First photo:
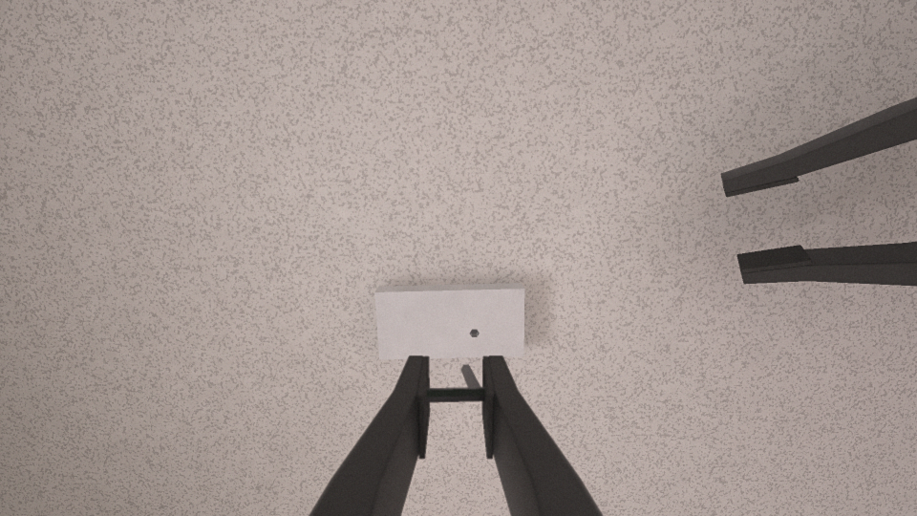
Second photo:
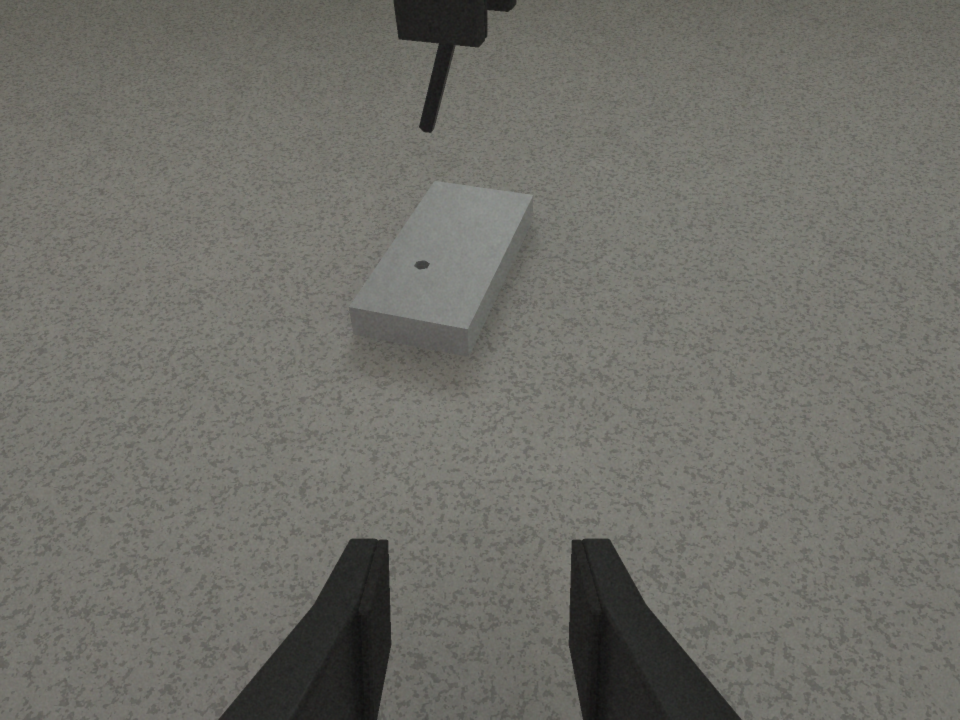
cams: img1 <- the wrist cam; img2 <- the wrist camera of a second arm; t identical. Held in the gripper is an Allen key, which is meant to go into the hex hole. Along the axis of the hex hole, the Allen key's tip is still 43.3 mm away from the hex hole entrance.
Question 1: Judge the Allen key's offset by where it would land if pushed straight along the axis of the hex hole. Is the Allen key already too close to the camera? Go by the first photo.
Yes

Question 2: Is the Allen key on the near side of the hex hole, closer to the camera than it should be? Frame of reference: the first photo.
Yes

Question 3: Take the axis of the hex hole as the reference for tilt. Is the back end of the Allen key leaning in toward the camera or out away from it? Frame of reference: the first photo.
toward

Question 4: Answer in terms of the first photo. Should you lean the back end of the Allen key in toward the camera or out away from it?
away

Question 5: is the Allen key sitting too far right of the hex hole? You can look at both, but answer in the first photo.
no

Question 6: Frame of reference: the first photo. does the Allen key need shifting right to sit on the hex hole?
yes

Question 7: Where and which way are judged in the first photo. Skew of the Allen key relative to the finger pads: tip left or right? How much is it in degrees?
Left, 3°
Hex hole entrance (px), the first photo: (474, 333)
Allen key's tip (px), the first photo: (466, 369)
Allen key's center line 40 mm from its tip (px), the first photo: (476, 391)
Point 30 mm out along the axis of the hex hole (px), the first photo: (477, 360)
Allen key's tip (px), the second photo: (426, 128)
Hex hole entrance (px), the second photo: (421, 264)
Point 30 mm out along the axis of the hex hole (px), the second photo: (414, 179)
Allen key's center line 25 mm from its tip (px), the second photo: (446, 47)
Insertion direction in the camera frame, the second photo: [0.02, 0.73, 0.68]
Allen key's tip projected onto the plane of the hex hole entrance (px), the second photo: (435, 256)
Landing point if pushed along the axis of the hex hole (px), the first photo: (464, 328)
